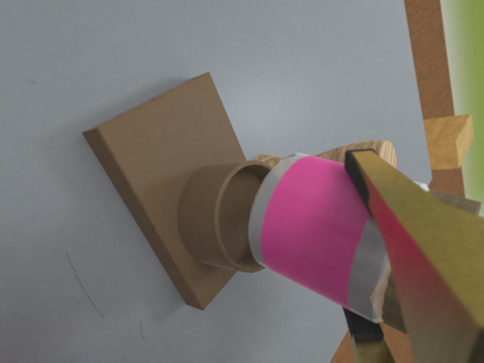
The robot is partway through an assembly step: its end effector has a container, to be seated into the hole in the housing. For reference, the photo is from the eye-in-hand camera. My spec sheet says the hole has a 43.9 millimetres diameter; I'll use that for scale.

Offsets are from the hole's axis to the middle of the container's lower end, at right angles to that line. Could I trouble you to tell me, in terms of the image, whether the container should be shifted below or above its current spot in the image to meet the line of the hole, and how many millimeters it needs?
Below, 3.4 mm
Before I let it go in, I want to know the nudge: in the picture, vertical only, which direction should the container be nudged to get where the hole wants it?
Down
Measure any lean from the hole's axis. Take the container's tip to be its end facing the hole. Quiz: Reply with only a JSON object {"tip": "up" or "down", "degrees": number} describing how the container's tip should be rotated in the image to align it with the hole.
{"tip": "down", "degrees": 16}
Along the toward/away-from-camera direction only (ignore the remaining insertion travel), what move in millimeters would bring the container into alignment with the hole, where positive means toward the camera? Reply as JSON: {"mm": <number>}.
{"mm": -9.5}
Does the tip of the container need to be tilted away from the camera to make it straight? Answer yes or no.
yes
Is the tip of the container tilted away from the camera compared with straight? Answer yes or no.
no
